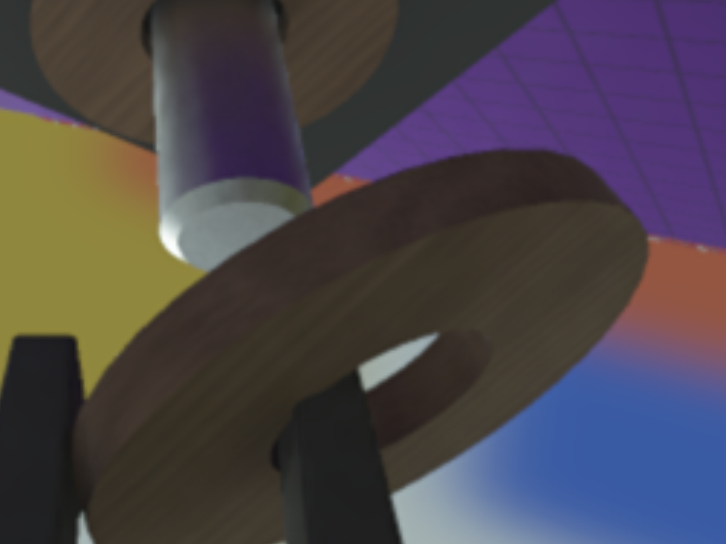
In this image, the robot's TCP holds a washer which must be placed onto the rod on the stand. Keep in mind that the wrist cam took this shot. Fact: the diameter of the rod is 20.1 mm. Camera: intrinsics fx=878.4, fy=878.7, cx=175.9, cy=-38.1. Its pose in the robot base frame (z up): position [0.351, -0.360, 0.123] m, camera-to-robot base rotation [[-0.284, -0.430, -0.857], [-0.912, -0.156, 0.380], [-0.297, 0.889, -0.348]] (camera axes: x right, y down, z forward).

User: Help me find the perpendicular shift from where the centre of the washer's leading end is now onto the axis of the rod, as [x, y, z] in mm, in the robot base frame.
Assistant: [-8.5, 9.1, 8.8]
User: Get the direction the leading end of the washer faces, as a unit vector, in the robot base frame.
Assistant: [-0.26, 0.69, -0.68]
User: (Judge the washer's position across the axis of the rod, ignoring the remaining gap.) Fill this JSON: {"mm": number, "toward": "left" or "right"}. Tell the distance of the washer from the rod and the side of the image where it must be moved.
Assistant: {"mm": 10.5, "toward": "left"}
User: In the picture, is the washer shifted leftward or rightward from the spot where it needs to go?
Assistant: It's shifted rightward.
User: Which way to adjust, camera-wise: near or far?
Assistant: Far.
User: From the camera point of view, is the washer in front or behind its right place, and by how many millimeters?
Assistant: In front, 11.1 mm
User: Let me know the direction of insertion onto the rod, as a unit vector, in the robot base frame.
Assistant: [-0.37, 0.44, -0.82]
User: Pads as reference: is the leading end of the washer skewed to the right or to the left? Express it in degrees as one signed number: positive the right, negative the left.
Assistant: -21
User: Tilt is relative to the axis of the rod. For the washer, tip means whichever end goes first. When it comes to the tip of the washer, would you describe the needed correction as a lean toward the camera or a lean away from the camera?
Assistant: Away
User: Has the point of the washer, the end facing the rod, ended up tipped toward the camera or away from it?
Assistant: Toward the camera
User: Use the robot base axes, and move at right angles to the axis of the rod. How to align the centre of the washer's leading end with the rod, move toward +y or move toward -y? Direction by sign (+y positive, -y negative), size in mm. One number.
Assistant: +9.1
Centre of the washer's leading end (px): (353, 349)
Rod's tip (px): (239, 239)
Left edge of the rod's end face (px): (177, 248)
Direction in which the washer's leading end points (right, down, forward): [-0.35, -0.60, 0.72]
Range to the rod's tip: 11.7 cm
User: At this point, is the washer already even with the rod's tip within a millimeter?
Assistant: No
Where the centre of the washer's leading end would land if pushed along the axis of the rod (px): (316, 175)
